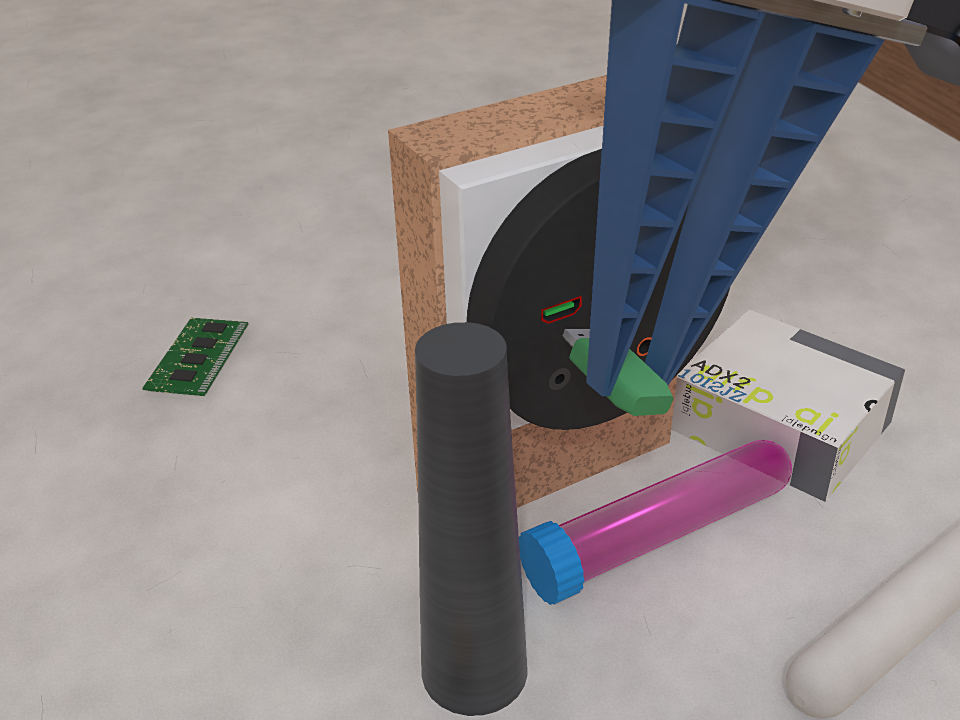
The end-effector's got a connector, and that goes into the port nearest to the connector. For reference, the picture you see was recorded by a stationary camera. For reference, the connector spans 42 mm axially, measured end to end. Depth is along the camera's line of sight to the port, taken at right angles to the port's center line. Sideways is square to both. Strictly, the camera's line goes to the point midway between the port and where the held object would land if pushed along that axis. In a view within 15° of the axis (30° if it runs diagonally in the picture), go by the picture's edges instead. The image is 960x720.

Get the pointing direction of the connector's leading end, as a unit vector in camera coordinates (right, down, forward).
[-0.46, -0.53, 0.71]

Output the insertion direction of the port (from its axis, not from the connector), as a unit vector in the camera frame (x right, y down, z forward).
[-0.49, -0.51, 0.71]

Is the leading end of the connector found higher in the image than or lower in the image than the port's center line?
Lower

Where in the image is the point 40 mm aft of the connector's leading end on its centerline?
(648, 401)

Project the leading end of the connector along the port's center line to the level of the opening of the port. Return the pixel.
(561, 318)

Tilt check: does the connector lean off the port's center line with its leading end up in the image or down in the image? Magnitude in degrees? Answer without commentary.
Up, 2.4°

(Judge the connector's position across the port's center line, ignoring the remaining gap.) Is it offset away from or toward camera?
Away

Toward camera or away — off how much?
2.5 mm away from the camera.

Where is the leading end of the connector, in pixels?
(579, 334)

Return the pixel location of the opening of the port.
(561, 310)

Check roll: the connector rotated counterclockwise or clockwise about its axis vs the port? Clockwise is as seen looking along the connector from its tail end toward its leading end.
Clockwise

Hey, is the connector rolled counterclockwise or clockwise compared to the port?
Clockwise

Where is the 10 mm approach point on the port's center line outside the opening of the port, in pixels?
(577, 325)

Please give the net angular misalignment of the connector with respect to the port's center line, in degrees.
2.5°
